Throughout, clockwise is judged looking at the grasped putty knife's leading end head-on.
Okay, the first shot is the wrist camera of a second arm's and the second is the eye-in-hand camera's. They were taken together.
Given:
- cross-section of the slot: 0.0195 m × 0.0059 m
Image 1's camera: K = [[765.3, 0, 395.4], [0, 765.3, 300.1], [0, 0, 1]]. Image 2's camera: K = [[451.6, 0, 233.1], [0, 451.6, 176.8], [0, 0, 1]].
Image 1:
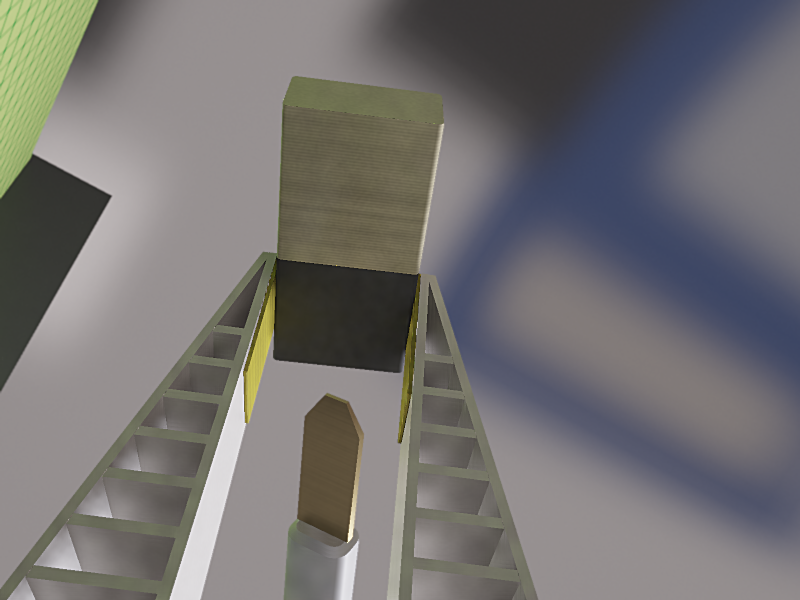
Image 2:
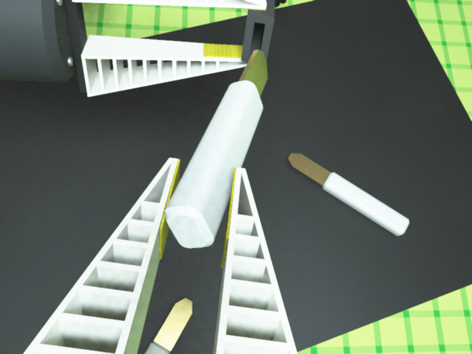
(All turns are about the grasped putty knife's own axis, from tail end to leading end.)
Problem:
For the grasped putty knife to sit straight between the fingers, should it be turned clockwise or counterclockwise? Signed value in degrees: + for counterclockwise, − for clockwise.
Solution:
+27

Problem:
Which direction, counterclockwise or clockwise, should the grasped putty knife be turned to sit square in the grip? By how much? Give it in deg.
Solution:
Counterclockwise, 27°
